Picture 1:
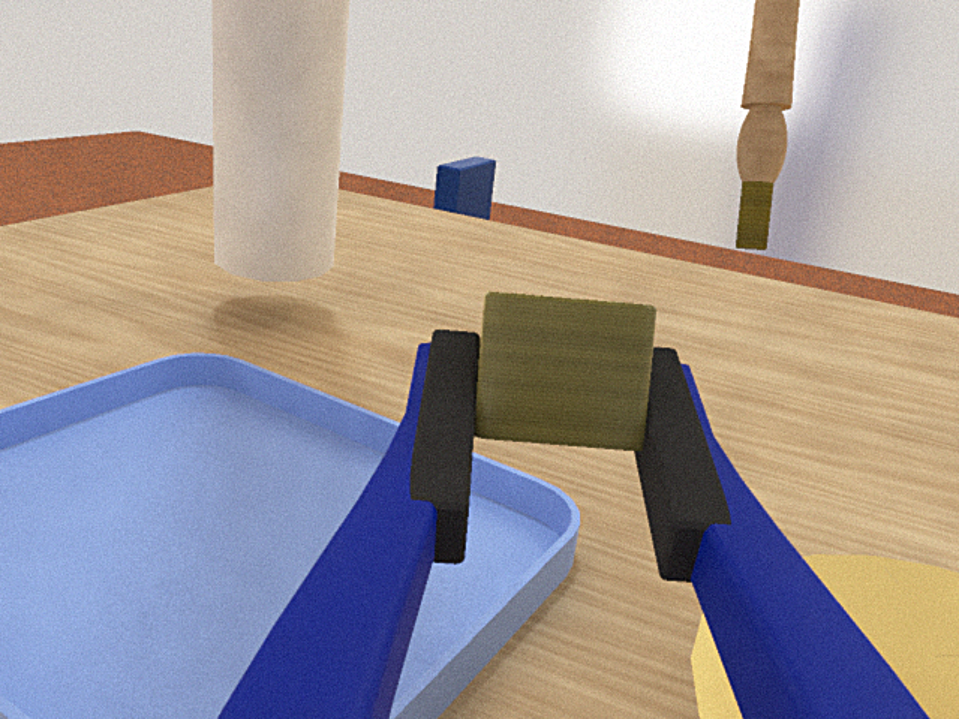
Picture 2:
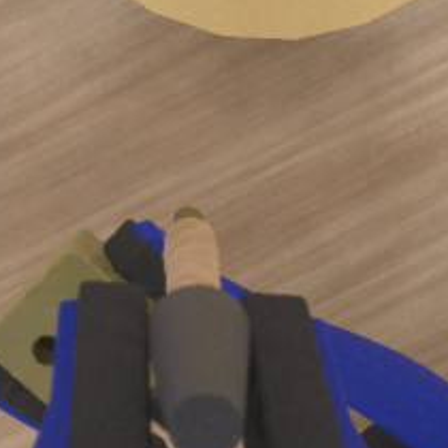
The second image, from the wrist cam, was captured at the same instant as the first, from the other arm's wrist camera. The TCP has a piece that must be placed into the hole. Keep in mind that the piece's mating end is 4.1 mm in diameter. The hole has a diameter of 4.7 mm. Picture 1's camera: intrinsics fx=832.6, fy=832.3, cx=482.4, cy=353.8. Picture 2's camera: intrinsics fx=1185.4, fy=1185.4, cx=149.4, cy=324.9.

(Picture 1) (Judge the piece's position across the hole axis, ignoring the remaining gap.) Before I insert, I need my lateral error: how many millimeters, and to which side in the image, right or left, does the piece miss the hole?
28.7 mm, right
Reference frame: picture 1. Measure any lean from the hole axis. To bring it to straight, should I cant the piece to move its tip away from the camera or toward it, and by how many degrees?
Tip toward the camera, 2°
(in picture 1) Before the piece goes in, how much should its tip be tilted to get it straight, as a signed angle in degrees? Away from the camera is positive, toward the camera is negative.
-2°
